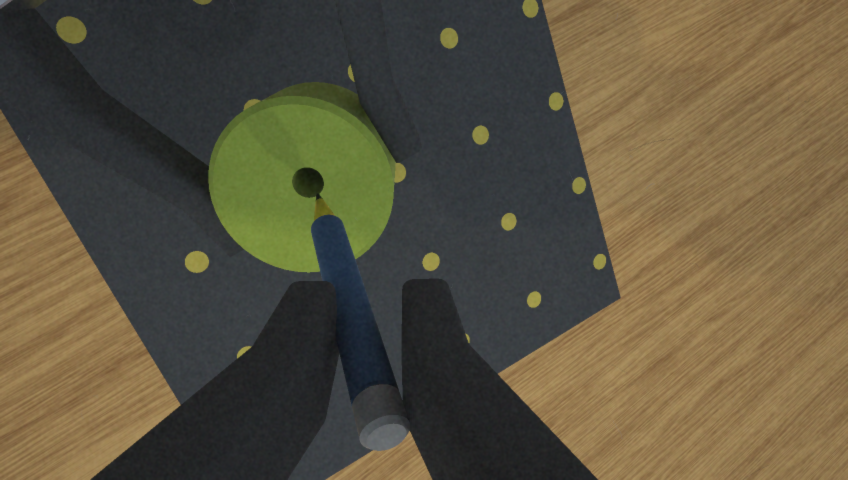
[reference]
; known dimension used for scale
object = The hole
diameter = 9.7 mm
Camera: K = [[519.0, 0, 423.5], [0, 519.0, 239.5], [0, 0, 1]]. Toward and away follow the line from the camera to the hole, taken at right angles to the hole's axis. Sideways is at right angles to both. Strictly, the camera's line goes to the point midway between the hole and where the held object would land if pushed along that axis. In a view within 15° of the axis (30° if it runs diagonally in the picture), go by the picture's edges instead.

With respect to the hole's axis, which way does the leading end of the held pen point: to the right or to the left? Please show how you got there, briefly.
Leading end at [317, 194]
50 mm back along its center line: [347, 299]
If it were straight, that would be at [281, 265]
The difference has a component of 75.4 px to the right
At about 4.57 px/mm, that's 75.4 / 4.57 = 16.5 mm
Its rear end leans asin(16.5 / 50) = 19° that way, so its leading end points to the left
Answer: left
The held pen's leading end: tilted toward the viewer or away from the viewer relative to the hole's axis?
toward
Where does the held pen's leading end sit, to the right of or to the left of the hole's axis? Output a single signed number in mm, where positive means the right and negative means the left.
+4.2
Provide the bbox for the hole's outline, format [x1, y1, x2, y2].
[292, 167, 323, 197]
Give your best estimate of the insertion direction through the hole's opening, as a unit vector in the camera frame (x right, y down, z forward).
[-0.03, -0.38, 0.92]
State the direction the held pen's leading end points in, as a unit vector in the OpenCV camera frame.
[-0.30, -0.54, 0.79]
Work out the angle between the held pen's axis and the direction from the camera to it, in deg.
29
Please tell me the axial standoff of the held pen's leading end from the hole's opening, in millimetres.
3.1
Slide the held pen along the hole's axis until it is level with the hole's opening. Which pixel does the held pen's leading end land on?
[319, 191]
